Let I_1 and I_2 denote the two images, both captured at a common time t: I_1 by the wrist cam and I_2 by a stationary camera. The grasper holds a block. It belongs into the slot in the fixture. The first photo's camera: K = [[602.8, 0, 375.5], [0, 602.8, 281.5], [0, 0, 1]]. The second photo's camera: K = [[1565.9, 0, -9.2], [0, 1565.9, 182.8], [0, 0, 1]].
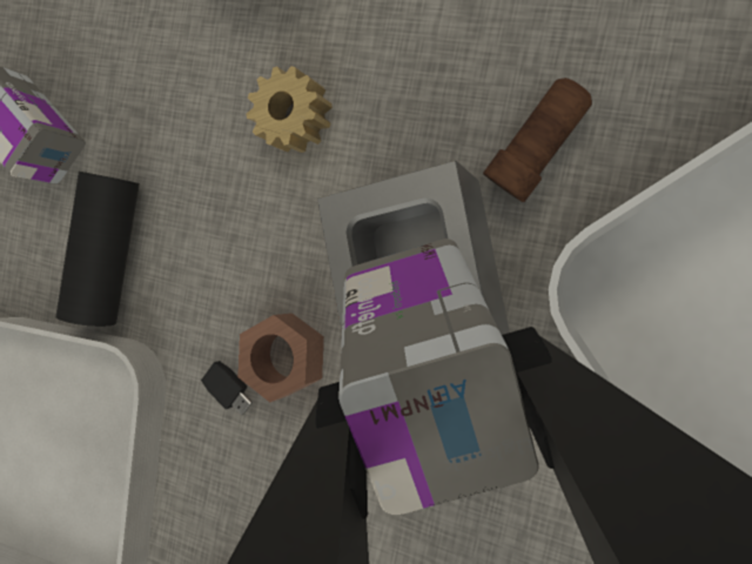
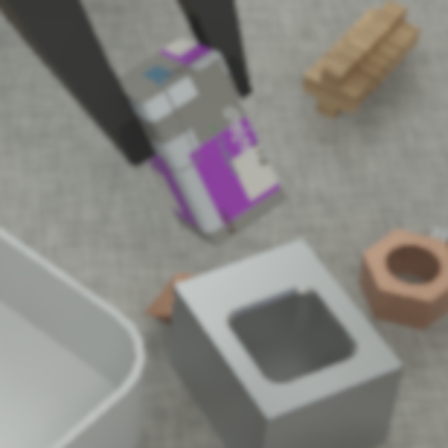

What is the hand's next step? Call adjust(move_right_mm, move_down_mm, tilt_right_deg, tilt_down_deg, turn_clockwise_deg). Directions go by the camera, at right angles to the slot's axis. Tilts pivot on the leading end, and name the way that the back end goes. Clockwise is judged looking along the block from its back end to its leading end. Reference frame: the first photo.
adjust(-19.8, -14.1, -20, -22, 2)
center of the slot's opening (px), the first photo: x=399, y=257
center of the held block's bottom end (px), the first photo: x=413, y=303
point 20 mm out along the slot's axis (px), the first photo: x=380, y=254
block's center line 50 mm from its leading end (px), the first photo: x=439, y=420
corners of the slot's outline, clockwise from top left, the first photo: x=347, y=221, x=436, y=199, x=455, y=295, x=364, y=312
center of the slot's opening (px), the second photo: x=291, y=333
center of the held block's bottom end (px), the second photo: x=232, y=210
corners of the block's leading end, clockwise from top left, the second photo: x=176, y=222, x=247, y=175, x=290, y=198, x=215, y=248
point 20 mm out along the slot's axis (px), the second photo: x=296, y=295
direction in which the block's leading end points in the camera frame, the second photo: [0.45, 0.81, 0.38]
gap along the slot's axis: 50.8 mm
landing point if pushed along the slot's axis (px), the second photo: x=222, y=313
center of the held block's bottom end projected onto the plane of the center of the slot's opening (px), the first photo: x=456, y=298
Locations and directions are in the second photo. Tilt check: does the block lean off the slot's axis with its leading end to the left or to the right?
right
